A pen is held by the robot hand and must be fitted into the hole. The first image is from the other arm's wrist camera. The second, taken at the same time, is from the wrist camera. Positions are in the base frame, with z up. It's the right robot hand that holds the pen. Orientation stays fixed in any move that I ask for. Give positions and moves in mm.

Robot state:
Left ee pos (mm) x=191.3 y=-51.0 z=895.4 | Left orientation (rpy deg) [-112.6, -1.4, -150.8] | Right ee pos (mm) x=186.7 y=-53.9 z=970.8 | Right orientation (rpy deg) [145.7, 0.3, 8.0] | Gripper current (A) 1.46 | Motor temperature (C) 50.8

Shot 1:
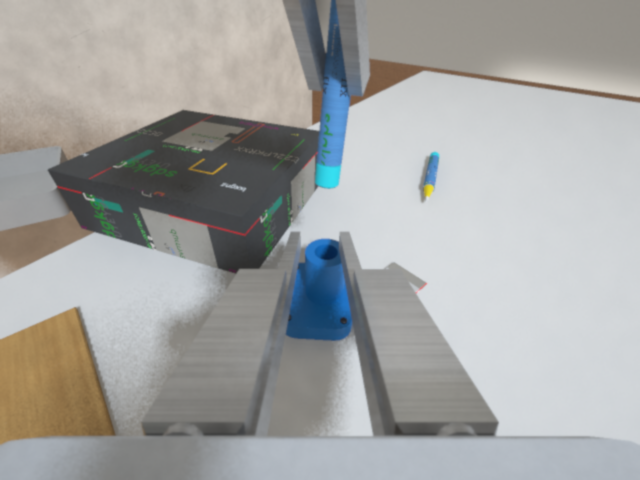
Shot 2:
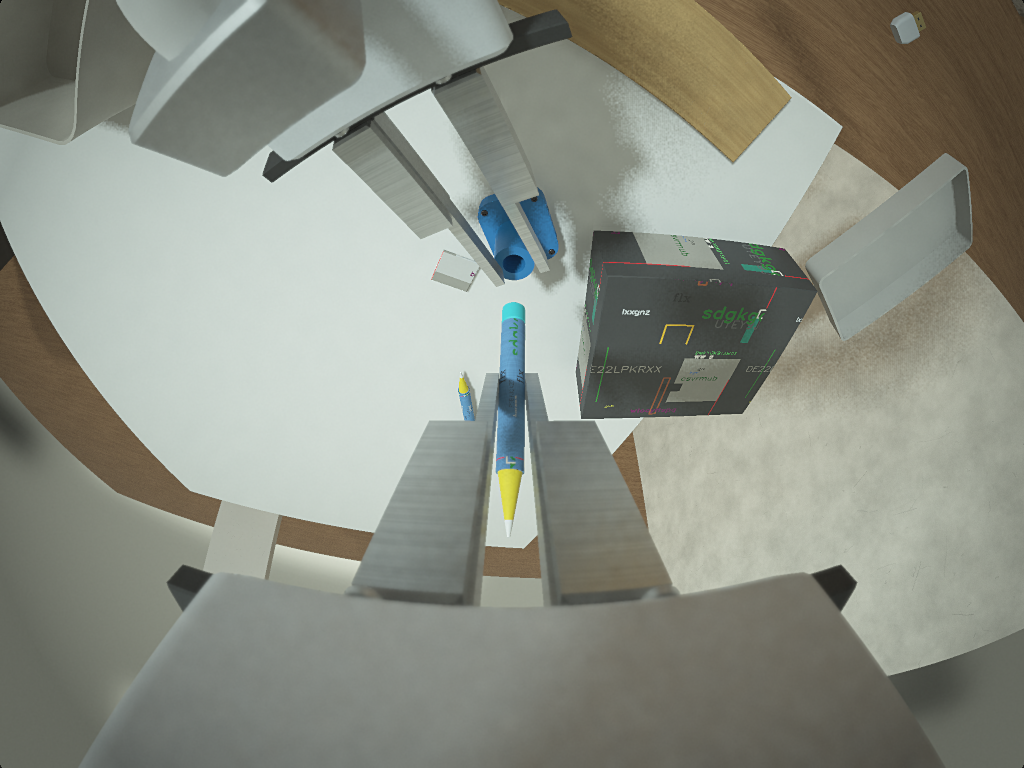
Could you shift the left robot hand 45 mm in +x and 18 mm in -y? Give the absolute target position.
x=236.3 y=-69.0 z=895.4
